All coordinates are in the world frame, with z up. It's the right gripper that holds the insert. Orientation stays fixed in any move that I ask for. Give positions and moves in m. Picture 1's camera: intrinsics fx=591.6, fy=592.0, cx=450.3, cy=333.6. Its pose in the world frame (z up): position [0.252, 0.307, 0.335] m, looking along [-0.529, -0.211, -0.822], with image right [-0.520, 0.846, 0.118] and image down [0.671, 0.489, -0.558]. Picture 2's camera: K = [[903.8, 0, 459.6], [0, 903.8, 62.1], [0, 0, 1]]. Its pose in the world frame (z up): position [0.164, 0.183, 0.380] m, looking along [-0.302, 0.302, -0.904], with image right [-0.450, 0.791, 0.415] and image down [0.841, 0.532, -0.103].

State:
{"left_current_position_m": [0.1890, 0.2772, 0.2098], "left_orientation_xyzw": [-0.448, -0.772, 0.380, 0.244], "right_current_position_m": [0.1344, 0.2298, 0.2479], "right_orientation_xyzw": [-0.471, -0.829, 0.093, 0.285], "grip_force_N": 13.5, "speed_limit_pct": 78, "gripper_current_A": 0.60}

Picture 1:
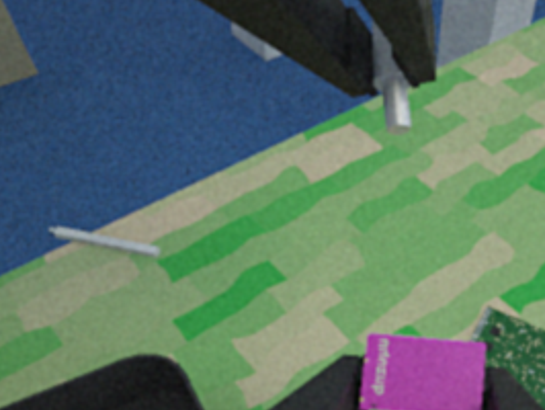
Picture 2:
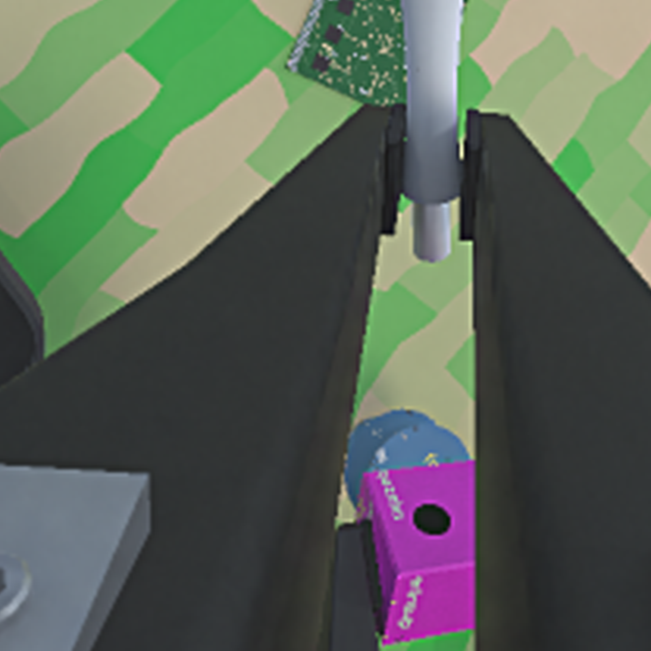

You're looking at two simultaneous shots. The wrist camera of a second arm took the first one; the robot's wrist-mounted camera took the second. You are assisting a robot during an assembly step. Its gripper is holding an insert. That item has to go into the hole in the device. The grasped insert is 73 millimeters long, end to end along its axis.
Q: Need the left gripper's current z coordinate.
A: 0.2098

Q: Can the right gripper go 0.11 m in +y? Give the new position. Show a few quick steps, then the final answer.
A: Now at [0.1344, 0.2298, 0.2479]
Move by [0.0000, 0.1100, 0.0000]
x: 0.1344 + 0.0000 = 0.1344
y: 0.2298 + 0.1100 = 0.3398
z: 0.2479 + 0.0000 = 0.2479
=> [0.1344, 0.3398, 0.2479]

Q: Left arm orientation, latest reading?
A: [-0.448, -0.772, 0.380, 0.244]
